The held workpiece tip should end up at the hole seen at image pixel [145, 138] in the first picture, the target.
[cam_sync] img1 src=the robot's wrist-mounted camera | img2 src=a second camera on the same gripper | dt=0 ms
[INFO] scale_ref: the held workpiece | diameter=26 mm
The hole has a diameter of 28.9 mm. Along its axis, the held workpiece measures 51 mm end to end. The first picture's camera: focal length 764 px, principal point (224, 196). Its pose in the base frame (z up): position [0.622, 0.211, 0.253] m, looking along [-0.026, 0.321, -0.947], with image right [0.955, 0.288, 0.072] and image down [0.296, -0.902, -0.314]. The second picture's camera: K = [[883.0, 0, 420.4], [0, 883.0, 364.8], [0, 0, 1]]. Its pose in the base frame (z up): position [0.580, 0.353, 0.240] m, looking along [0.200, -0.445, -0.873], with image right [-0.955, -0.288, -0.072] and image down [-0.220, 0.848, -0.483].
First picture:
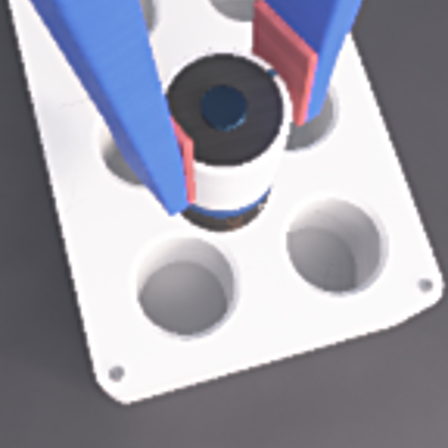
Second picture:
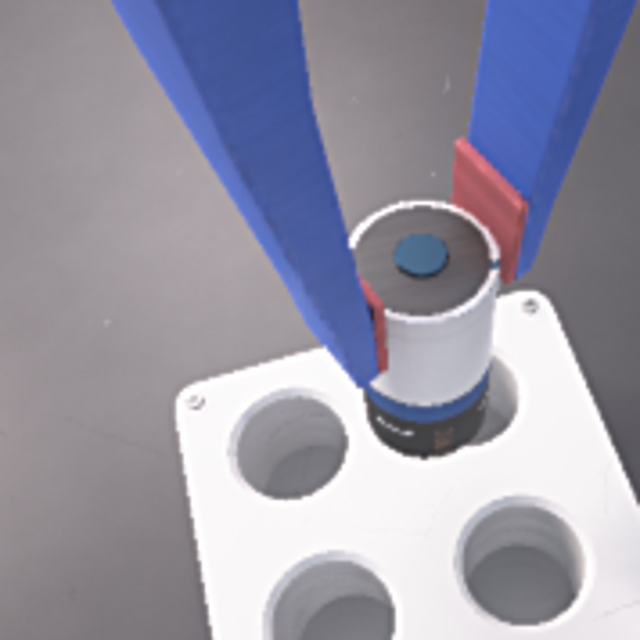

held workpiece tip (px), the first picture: (220, 183)
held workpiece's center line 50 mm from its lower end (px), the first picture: (223, 109)
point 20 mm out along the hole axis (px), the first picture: (143, 110)
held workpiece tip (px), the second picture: (425, 405)
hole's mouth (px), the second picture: (523, 561)
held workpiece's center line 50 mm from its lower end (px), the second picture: (421, 258)
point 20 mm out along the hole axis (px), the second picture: (526, 533)
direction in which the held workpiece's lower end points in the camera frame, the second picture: [0.02, 0.53, 0.85]
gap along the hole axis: 32 mm
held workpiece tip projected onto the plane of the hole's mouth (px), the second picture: (434, 463)
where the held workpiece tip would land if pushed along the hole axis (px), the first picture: (212, 219)
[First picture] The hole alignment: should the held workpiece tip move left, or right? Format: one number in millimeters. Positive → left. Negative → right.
21
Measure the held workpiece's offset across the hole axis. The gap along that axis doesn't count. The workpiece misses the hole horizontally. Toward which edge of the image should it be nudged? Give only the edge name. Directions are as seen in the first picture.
left
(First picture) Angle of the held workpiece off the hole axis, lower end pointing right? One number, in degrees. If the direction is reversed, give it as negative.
3
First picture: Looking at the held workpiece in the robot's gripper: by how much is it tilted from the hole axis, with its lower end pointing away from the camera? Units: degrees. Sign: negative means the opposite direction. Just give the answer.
3
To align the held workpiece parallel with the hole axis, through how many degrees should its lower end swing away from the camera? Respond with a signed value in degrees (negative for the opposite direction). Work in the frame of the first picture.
-3
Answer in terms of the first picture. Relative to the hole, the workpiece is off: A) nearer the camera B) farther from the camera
A
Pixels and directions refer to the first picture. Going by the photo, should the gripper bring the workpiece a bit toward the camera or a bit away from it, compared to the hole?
A bit away from the camera, 24 mm.
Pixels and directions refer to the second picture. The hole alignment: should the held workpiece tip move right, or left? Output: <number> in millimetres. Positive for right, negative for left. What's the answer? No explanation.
20
